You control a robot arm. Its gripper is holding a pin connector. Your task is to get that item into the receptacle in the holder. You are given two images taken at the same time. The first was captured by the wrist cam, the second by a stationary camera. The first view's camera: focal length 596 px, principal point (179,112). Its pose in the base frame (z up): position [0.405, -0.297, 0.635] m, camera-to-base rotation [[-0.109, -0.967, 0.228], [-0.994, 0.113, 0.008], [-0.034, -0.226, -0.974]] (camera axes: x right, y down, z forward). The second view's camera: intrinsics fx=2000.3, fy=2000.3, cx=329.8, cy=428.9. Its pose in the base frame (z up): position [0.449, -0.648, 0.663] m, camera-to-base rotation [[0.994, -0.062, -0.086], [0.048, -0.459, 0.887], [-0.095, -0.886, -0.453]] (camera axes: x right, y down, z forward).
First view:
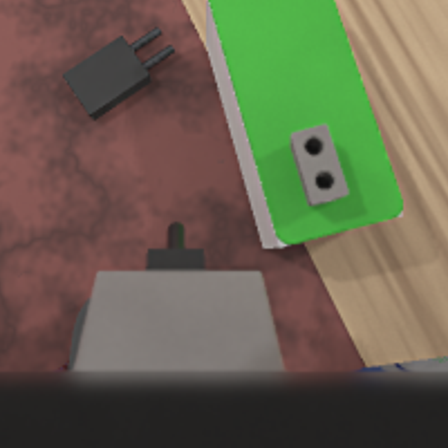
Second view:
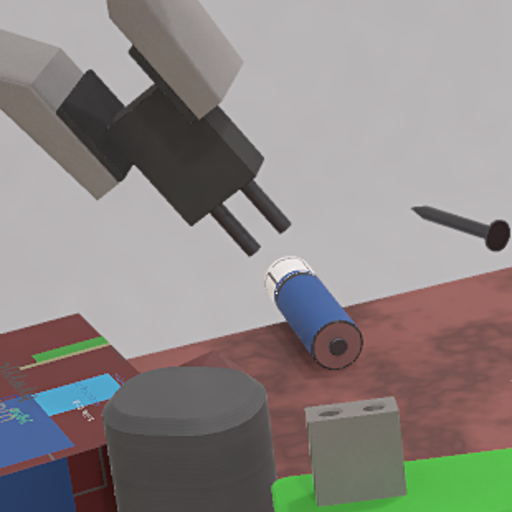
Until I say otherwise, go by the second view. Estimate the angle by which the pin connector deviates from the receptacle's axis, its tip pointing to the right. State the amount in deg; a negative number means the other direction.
34.2
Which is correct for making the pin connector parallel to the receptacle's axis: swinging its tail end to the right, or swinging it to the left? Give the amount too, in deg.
34.2° right
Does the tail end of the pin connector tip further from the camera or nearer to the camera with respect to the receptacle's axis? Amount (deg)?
1.3° nearer
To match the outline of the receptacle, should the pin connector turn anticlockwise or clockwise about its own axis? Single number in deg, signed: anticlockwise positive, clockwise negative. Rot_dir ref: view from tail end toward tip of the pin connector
17.4
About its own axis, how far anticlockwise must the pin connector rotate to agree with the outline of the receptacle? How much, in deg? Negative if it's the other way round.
17.4
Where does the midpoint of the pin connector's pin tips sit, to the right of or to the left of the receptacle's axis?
Left
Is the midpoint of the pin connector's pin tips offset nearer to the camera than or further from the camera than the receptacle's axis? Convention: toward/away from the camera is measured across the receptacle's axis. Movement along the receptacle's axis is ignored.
Further
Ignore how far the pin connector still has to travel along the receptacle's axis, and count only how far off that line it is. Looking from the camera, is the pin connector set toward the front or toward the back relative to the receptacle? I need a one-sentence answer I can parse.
It is set toward the back.
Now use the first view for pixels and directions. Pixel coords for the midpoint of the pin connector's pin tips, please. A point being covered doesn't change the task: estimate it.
(176,248)
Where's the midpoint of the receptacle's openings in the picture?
(319,163)
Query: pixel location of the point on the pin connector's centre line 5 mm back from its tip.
(176,264)
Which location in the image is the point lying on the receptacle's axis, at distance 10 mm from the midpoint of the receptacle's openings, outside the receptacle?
(322,158)
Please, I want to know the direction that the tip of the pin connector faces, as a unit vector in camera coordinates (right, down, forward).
[0.00, -0.37, 0.93]
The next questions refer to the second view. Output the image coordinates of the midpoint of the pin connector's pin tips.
(270,240)
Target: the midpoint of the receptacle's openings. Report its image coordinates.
(351,409)
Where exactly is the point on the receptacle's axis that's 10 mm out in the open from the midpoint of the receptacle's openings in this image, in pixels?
(345,356)
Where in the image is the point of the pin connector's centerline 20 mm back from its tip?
(200,162)
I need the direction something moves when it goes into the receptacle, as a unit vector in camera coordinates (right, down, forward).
[0.11, 0.94, 0.33]
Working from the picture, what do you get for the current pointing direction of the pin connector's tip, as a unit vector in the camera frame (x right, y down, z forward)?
[0.65, 0.71, 0.29]
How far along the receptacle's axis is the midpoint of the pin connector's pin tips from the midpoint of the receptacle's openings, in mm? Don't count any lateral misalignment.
25 mm
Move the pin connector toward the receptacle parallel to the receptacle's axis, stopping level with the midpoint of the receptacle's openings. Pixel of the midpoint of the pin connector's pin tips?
(285,365)
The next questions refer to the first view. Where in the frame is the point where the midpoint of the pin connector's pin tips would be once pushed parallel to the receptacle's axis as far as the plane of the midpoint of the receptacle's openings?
(195,244)
